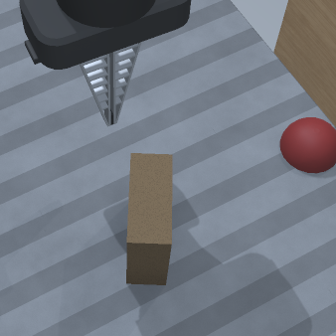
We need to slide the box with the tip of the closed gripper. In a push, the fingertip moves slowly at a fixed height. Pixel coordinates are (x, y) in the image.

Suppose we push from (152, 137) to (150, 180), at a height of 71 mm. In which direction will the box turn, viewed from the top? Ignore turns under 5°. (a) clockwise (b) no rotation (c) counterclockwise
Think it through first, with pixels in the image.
In the image, it goes mostly down.
The center of mass is at (148, 221). Projected to the push's height, it's at (149, 206).
The push's line passes through the center of mass.
Pushing down, through the center of mass, slides it with almost no turn.
Answer: b
